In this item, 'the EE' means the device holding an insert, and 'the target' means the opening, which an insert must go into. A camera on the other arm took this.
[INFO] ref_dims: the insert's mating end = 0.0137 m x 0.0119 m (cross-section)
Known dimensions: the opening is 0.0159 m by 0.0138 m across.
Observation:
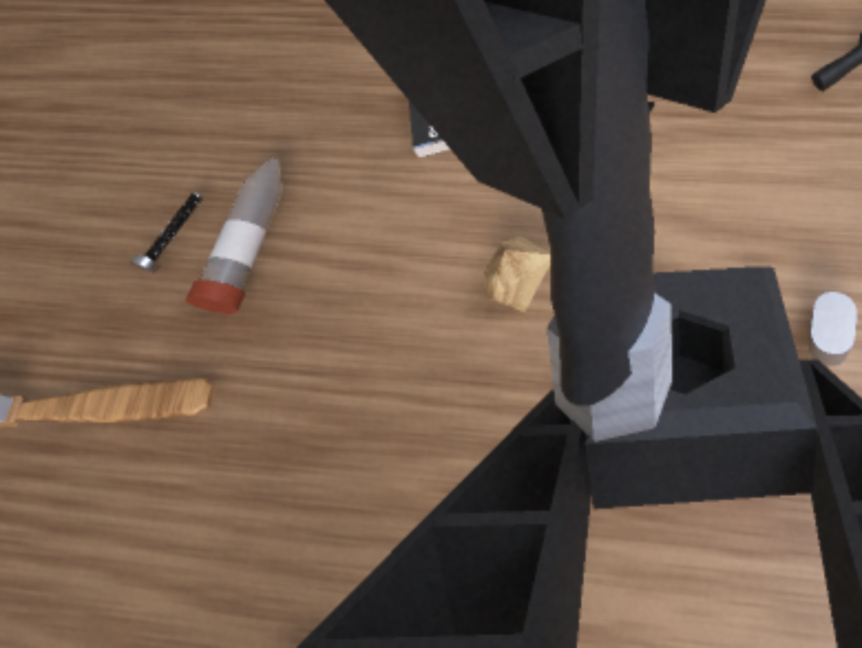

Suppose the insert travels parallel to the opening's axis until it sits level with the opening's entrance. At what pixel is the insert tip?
(623, 478)

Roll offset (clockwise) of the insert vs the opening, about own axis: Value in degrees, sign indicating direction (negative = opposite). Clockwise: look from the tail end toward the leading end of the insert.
18

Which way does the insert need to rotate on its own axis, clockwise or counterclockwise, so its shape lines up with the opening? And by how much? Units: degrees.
counterclockwise, 18°

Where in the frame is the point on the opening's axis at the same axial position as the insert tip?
(678, 274)

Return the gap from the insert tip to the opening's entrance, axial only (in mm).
14.3 mm

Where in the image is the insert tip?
(615, 396)

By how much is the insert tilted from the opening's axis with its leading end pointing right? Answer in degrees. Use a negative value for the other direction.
-1

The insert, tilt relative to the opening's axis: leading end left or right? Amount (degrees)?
left, 1°

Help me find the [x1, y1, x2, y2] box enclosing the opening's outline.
[635, 315, 729, 388]

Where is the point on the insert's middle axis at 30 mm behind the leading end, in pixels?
(600, 174)

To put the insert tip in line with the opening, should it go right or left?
right

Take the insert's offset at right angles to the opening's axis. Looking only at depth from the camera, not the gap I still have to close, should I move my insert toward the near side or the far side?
Toward the far side.

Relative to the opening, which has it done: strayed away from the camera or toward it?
toward

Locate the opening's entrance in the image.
(681, 349)
